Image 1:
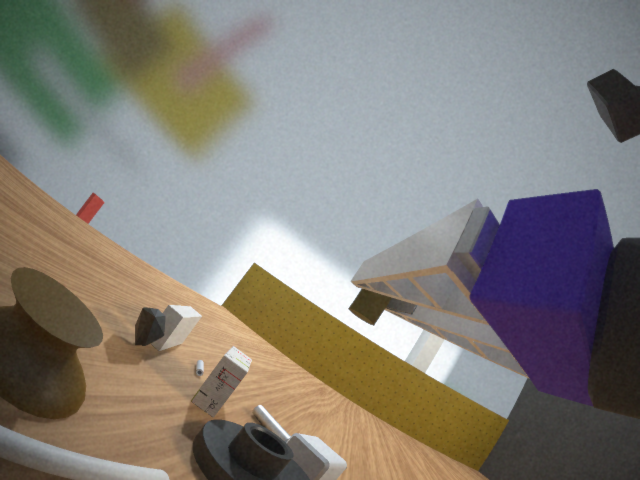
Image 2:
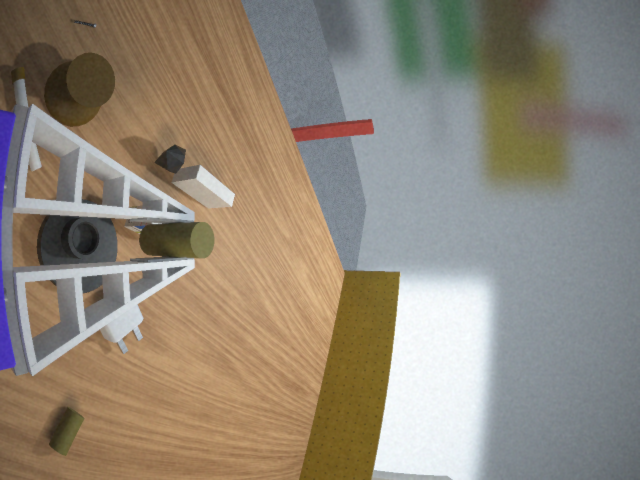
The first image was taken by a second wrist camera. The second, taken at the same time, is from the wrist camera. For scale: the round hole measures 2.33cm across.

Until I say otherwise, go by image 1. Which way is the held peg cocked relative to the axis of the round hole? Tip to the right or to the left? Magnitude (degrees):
0 degrees

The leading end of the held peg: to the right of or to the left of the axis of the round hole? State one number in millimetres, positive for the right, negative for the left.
1
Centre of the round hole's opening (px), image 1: [269, 440]
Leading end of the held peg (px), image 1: [361, 317]
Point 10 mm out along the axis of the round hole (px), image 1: [279, 428]
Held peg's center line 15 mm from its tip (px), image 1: [375, 295]
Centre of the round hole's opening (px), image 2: [86, 238]
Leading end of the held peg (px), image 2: [151, 239]
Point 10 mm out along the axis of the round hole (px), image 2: [91, 238]
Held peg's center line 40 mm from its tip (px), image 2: [200, 240]
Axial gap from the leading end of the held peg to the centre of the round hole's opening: 89 mm
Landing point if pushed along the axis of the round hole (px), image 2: [86, 239]
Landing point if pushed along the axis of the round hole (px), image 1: [270, 440]
